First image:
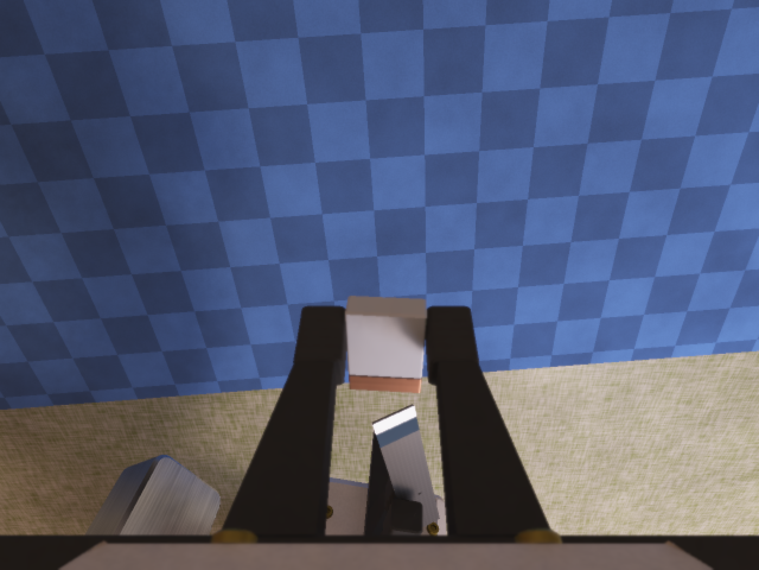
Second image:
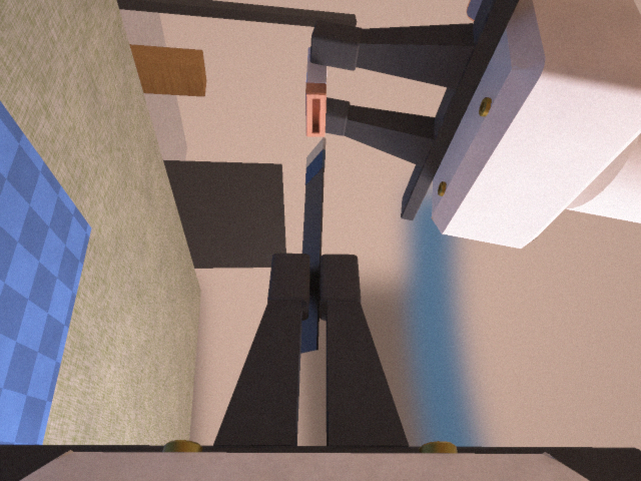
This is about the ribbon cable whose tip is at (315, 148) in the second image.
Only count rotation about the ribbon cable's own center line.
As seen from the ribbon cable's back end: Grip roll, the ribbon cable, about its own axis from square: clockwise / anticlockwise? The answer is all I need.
clockwise

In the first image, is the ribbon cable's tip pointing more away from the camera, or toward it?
toward
